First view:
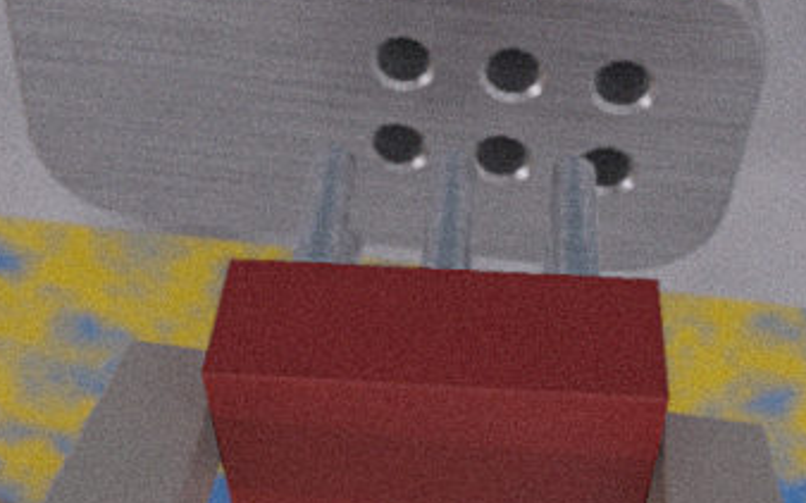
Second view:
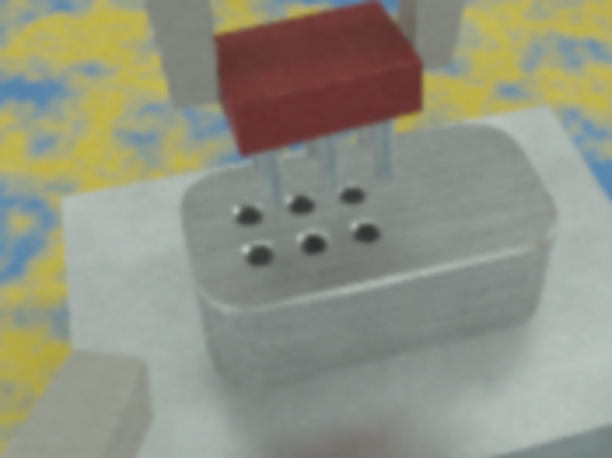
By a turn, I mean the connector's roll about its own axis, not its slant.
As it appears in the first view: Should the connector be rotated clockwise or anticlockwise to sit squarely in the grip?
clockwise

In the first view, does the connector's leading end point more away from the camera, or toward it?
away
